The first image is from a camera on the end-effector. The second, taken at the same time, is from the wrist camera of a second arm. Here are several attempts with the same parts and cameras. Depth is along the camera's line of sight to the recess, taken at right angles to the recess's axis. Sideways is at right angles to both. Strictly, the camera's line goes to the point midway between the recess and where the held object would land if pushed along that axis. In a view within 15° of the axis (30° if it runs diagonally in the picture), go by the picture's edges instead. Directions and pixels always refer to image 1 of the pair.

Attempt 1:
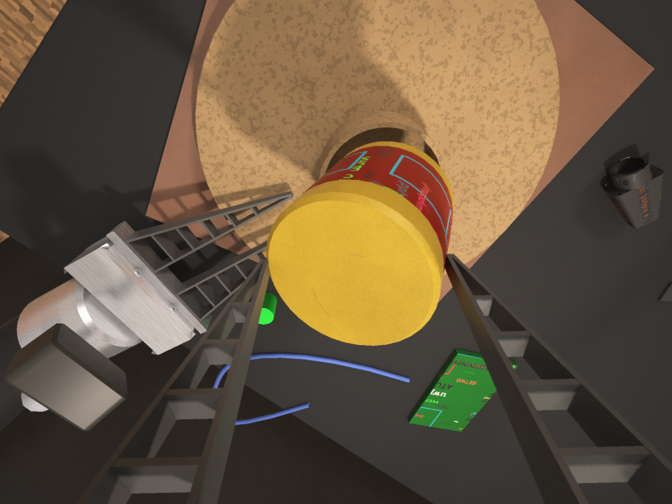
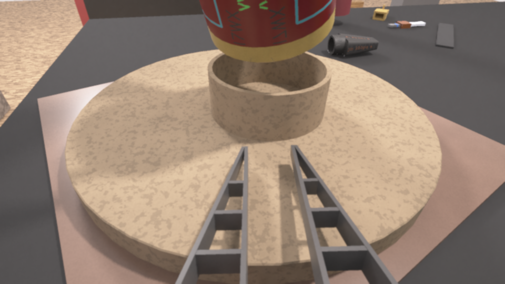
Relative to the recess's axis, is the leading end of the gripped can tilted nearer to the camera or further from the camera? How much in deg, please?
further, 8 degrees
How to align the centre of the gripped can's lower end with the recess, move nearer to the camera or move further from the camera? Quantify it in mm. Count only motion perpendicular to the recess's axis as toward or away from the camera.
further, 0.2 mm

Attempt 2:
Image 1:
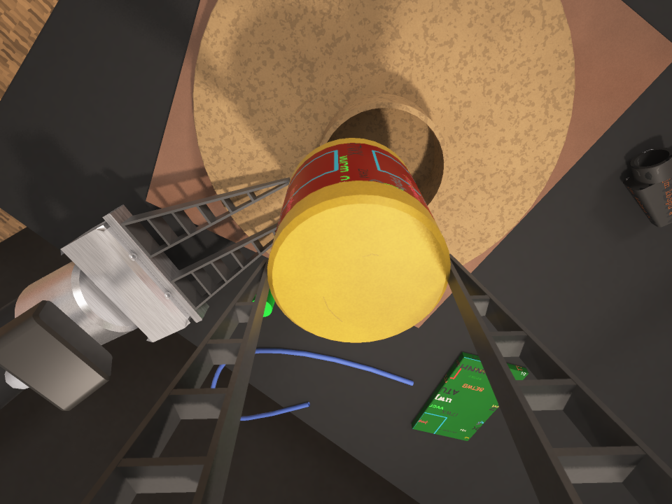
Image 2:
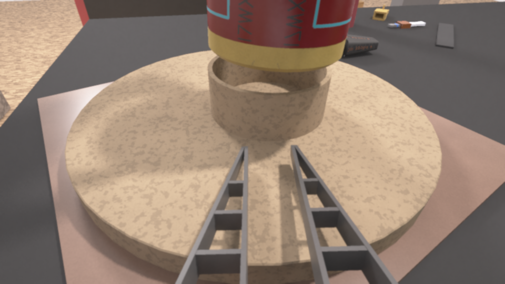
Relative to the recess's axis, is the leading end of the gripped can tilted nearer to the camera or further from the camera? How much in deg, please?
nearer, 1 degree
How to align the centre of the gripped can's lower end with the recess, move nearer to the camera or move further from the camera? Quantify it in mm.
nearer, 7.4 mm

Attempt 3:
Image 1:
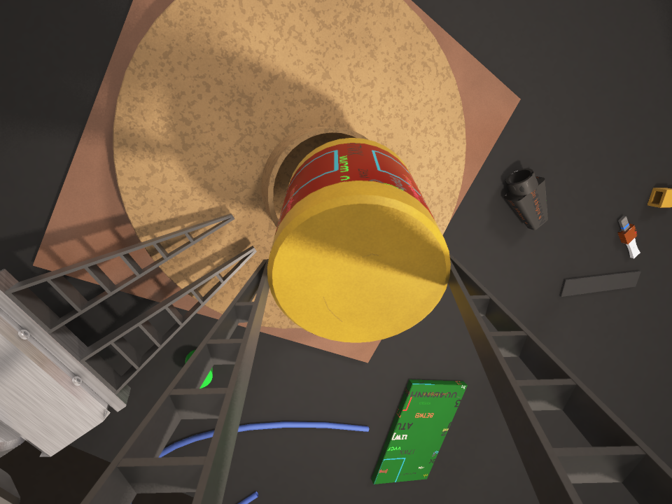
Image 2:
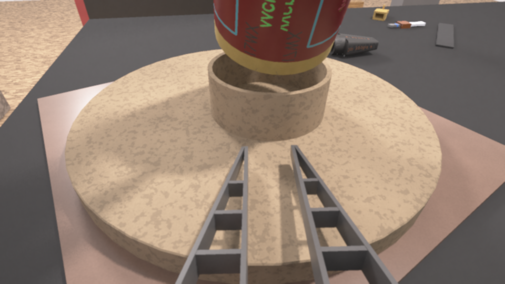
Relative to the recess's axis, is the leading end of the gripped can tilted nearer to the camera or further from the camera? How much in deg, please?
further, 8 degrees
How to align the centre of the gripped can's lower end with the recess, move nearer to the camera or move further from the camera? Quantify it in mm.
nearer, 3.5 mm

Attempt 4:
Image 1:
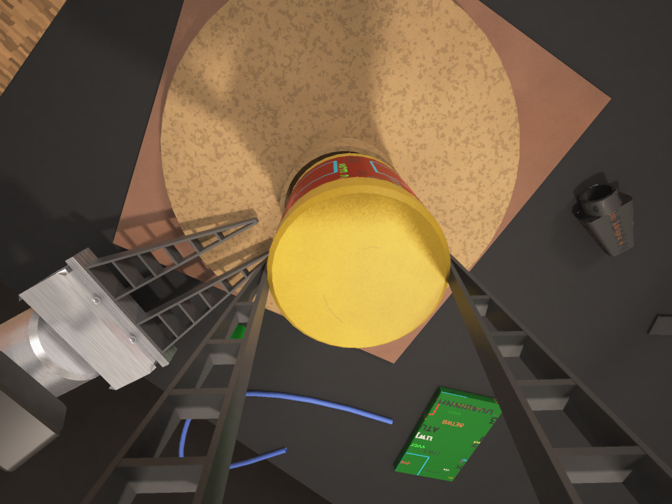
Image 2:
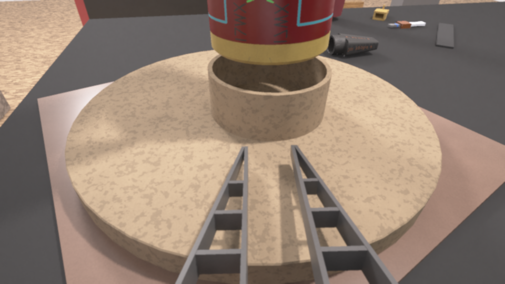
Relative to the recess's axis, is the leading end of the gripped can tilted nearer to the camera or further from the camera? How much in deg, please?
further, 2 degrees
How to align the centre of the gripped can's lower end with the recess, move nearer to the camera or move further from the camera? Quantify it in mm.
further, 1.6 mm

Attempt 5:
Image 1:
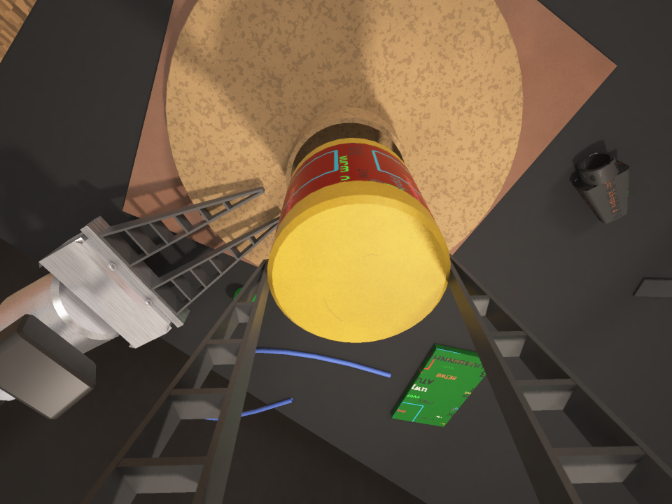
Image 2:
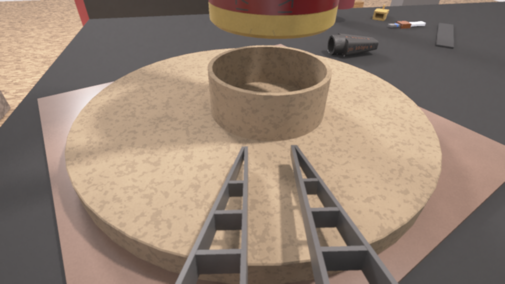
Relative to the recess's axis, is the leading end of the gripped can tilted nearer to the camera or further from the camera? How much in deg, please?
0 degrees
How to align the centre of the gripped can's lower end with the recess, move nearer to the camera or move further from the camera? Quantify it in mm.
further, 0.1 mm
